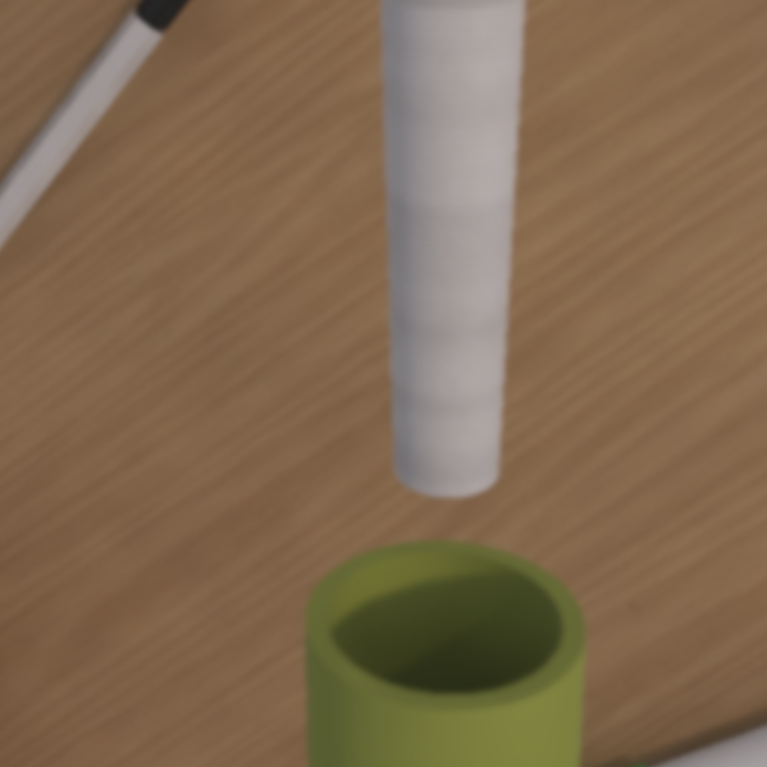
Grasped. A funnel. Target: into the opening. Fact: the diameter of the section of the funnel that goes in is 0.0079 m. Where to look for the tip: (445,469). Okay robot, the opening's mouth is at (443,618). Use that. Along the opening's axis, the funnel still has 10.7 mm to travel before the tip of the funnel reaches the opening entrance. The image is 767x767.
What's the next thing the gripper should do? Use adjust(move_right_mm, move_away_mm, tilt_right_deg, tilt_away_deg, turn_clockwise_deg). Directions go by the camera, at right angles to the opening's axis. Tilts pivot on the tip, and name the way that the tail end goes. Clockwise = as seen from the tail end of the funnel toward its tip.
adjust(0.0, 0.0, 0, 0, 0)
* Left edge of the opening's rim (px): (327,612)
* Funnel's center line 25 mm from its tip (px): (451,74)
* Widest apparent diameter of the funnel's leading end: 104 px
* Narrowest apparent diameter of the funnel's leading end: 53 px
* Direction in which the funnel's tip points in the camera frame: [0.03, 0.94, 0.33]
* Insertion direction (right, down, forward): [0.03, 0.94, 0.33]
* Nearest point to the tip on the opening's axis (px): (445,469)
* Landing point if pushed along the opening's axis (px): (443,618)
